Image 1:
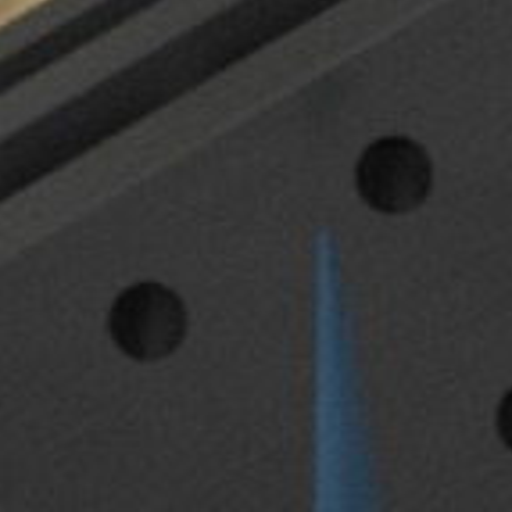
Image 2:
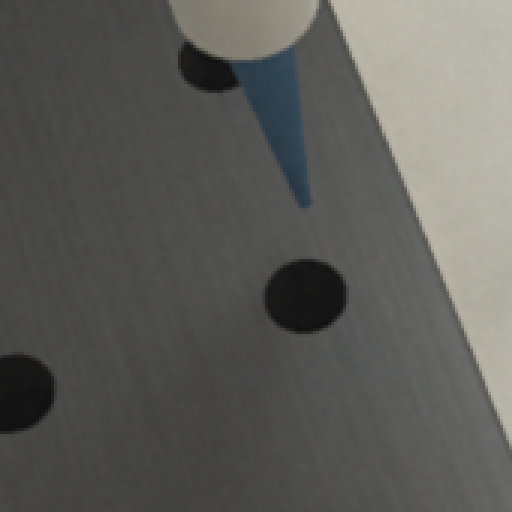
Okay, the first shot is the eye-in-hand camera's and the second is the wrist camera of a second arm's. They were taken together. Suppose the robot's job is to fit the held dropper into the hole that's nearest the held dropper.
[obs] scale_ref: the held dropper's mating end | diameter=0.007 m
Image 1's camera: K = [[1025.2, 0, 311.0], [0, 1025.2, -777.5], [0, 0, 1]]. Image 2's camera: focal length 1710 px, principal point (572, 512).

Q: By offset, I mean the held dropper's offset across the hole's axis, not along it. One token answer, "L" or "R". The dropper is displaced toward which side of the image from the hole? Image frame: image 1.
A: L
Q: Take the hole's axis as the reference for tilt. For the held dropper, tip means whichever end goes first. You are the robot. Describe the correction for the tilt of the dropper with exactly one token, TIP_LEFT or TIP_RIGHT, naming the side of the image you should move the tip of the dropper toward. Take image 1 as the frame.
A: TIP_RIGHT
